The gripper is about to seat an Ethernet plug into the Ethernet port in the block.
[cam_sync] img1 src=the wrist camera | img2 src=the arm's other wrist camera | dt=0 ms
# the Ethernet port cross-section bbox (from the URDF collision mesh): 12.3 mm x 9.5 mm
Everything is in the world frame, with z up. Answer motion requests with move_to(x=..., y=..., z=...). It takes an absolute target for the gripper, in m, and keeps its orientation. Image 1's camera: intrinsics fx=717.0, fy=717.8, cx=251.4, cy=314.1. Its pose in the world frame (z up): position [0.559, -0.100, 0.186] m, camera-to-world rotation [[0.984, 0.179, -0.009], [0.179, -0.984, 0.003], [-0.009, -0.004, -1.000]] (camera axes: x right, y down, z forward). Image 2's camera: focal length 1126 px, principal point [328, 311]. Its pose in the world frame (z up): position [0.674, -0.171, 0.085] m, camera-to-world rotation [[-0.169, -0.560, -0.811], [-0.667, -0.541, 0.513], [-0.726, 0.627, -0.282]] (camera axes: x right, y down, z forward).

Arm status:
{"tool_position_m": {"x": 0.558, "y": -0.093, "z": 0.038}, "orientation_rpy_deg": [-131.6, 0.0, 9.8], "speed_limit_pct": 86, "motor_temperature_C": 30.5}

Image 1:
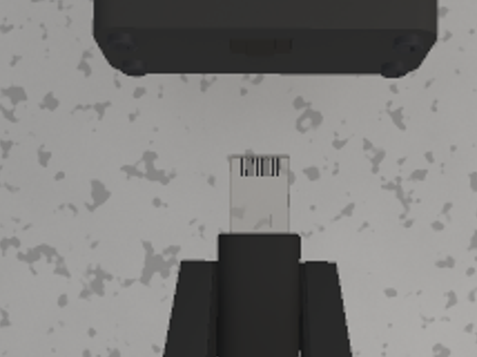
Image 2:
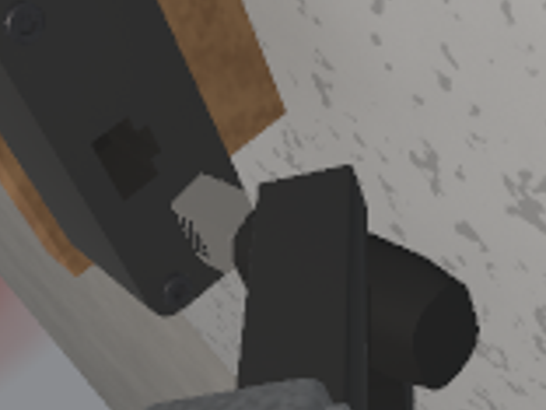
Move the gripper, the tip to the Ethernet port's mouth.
move_to(x=0.554, y=-0.071, z=0.037)

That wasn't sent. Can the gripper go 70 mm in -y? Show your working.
Now at {"x": 0.558, "y": -0.093, "z": 0.038}
Move by {"x": 0.000, "y": -0.070, "z": 0.000}
x: 0.558 + 0.000 = 0.558
y: -0.093 - 0.070 = -0.163
z: 0.038 + 0.000 = 0.038
Answer: move_to(x=0.558, y=-0.163, z=0.038)
